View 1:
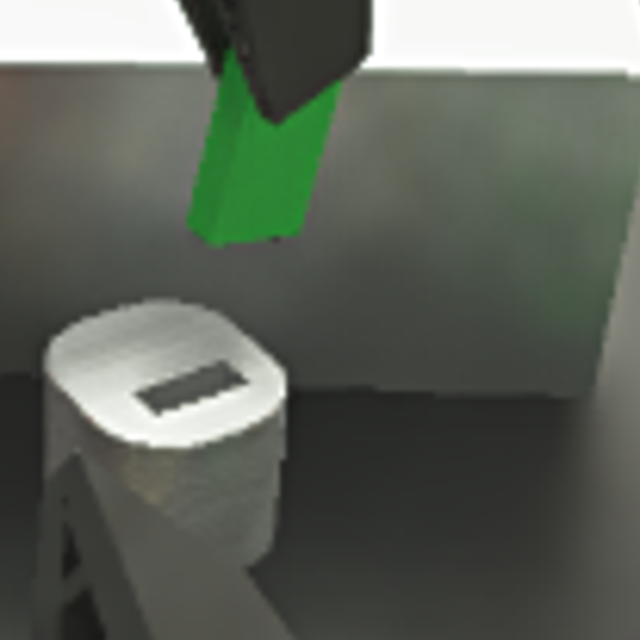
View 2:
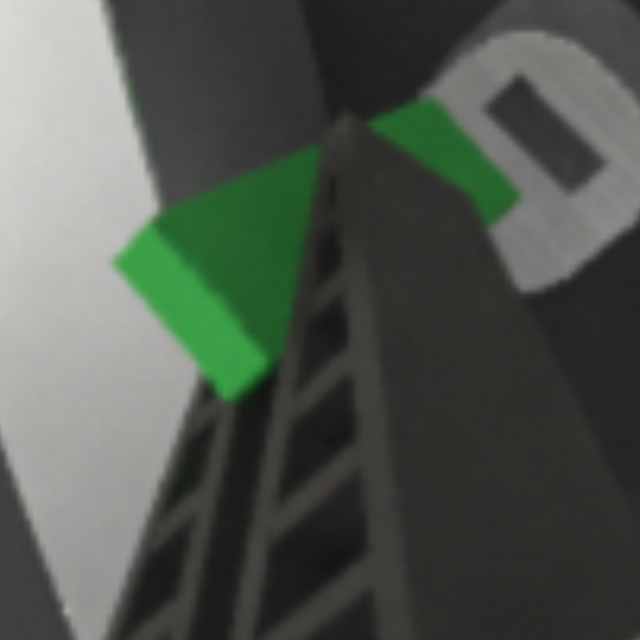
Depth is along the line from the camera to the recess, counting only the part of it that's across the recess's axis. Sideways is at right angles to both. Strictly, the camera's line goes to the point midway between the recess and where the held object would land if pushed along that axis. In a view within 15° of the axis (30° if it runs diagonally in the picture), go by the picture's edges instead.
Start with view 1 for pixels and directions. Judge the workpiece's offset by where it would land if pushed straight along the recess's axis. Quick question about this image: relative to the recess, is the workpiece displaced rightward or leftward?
It's displaced rightward.
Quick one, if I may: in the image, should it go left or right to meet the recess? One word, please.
left
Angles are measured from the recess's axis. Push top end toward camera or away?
toward
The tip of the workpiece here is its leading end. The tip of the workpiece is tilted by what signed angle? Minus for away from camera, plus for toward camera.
+6°
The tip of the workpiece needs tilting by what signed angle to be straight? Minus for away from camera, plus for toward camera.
-6°
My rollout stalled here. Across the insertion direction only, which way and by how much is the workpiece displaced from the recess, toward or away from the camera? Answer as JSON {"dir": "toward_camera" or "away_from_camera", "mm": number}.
{"dir": "away_from_camera", "mm": 4.0}
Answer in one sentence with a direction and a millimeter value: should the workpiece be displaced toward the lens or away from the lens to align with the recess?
It should be displaced 4.0 mm toward the lens.
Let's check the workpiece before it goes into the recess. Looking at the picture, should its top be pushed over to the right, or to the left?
Left
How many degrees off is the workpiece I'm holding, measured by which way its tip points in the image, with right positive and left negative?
-10°
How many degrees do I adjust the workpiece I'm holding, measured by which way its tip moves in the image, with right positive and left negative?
10°
